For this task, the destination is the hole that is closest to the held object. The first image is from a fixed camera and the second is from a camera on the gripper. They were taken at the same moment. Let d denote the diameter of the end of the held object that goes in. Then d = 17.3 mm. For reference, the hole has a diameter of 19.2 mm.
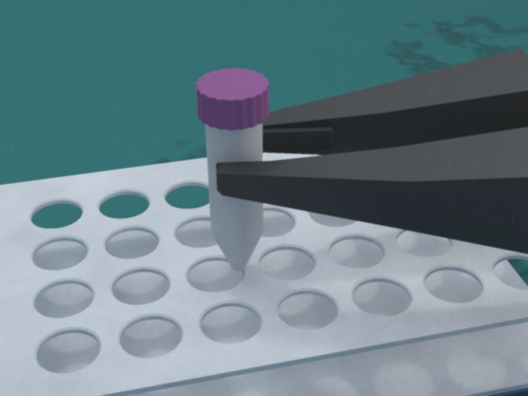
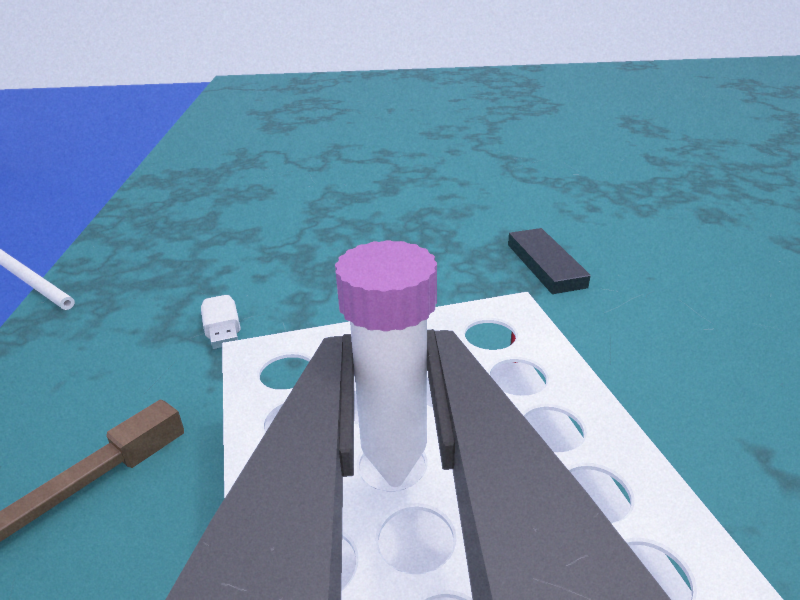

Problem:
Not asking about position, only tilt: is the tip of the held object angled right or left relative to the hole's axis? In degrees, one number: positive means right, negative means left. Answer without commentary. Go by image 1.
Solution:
0
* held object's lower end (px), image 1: (238, 267)
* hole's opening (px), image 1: (215, 273)
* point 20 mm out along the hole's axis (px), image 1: (212, 224)
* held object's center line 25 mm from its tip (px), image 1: (236, 205)
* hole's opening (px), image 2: (392, 462)
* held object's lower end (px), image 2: (395, 480)
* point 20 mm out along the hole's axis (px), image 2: (389, 411)
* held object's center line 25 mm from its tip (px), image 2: (392, 414)
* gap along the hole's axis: 1.6 mm
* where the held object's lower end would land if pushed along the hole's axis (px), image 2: (395, 484)
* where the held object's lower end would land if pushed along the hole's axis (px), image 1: (238, 271)
